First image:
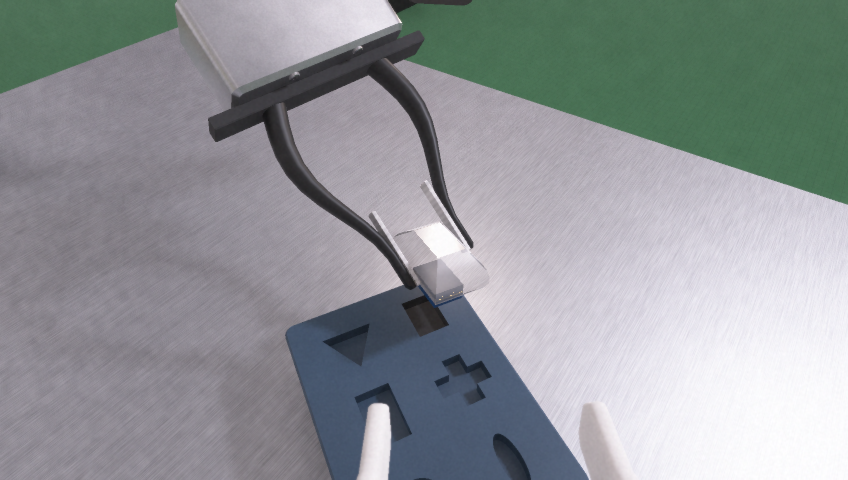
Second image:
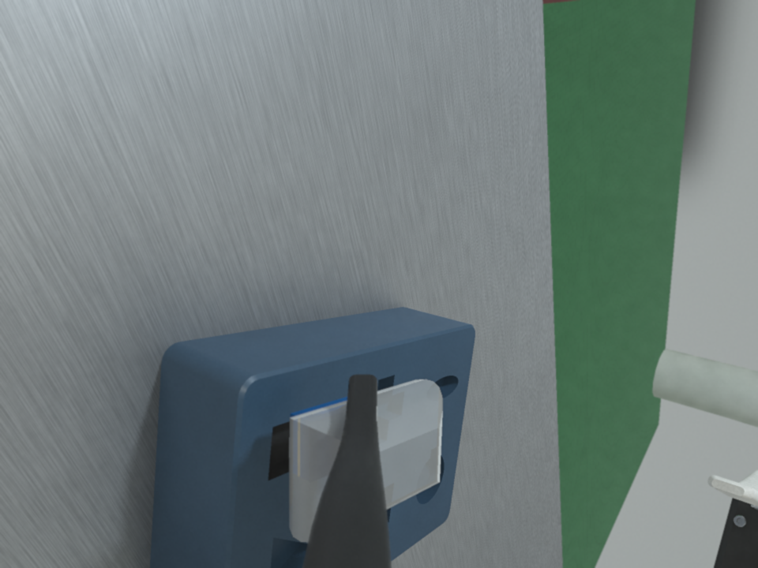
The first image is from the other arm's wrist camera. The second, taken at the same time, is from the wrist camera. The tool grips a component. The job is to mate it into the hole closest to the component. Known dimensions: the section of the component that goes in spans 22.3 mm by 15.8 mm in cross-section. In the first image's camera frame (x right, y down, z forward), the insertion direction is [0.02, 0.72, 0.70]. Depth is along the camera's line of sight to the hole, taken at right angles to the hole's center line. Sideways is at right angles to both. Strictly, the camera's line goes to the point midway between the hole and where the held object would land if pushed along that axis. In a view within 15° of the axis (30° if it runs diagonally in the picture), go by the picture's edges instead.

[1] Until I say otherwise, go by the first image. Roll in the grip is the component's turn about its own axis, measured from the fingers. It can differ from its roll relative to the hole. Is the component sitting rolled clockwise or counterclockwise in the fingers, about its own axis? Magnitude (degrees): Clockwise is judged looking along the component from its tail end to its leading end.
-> 11° clockwise
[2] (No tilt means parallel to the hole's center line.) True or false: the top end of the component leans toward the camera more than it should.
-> False
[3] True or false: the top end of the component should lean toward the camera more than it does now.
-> True
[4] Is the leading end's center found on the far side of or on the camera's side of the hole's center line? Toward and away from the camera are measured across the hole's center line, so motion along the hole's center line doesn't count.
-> far side
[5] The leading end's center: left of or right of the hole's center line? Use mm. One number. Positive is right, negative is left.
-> 6
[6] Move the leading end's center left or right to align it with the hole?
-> left
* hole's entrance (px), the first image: (424, 314)
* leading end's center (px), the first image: (437, 289)
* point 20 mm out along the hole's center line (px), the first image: (424, 288)
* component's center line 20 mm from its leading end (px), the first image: (438, 258)
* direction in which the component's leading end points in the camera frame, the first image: [0.00, 0.81, 0.59]
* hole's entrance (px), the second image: (299, 443)
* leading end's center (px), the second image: (321, 430)
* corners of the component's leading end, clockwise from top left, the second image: (290, 413), (350, 395), (349, 445), (289, 468)
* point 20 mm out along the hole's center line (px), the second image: (351, 468)
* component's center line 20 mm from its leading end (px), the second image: (373, 453)
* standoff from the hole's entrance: 11 mm
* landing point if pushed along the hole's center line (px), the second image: (293, 417)
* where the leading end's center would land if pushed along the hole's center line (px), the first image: (437, 303)
